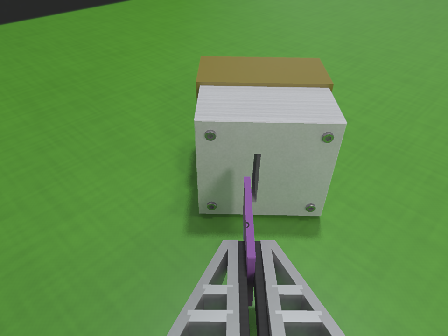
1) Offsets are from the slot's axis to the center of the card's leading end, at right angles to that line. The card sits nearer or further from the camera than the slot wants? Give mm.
Nearer, 2 mm.
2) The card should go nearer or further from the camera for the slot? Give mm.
Further, 2 mm.
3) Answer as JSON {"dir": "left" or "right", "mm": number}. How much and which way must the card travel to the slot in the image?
{"dir": "right", "mm": 4}
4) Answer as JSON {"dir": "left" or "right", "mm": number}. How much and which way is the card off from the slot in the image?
{"dir": "left", "mm": 4}
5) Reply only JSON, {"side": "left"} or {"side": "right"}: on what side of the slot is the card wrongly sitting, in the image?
{"side": "left"}
